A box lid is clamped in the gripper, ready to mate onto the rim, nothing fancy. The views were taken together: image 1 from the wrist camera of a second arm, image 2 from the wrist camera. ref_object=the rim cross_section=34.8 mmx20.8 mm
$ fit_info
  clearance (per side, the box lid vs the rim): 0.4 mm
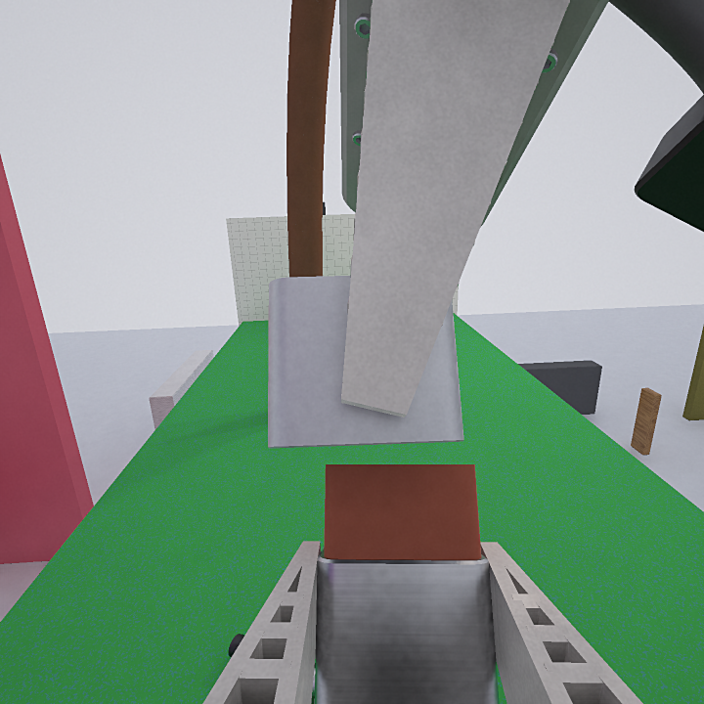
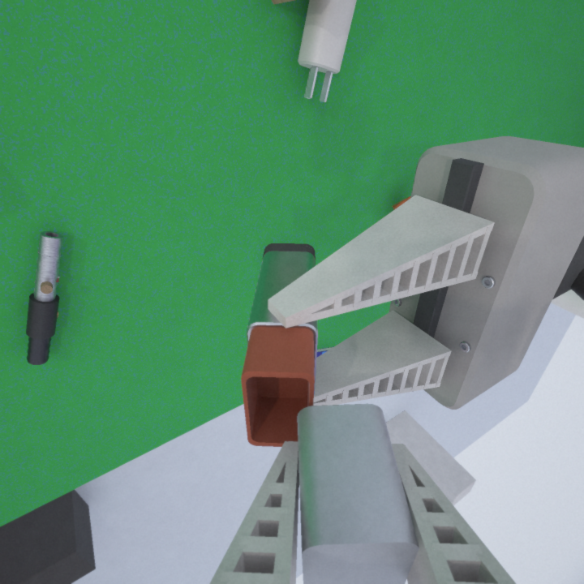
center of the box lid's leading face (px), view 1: [364, 444]
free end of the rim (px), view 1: [397, 464]
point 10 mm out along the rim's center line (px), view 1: [396, 424]
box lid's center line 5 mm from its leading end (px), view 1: [363, 420]
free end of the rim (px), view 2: [278, 412]
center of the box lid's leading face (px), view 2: [337, 443]
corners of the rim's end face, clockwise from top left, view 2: [240, 371], [315, 373], [311, 448], [248, 445]
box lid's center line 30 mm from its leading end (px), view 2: [353, 561]
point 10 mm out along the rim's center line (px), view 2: [276, 442]
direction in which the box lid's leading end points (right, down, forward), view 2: [-0.02, -0.57, 0.82]
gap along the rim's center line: 4.1 mm
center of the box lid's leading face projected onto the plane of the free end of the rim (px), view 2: [337, 431]
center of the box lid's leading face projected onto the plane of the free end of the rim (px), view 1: [364, 464]
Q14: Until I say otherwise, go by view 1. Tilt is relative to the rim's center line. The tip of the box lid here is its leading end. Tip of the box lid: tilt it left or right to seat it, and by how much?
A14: Left by 2°
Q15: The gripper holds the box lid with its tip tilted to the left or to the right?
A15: The tip is tilted to the right.
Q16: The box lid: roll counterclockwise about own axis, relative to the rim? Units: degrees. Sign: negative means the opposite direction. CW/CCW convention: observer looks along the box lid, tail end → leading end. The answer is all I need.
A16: 2
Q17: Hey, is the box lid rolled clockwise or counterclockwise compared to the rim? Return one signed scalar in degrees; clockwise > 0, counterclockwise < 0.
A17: -2
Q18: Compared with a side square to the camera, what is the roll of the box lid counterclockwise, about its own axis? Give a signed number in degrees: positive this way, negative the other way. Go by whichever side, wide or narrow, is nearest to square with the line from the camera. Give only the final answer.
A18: 2
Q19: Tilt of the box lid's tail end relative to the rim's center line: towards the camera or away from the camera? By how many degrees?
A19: towards, 3°
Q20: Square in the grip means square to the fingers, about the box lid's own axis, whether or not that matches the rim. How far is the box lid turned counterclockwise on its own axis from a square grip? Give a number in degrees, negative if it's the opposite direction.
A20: 0
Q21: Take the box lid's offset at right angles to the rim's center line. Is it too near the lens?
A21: Yes
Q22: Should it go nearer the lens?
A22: No
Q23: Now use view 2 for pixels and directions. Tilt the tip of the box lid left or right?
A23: Right
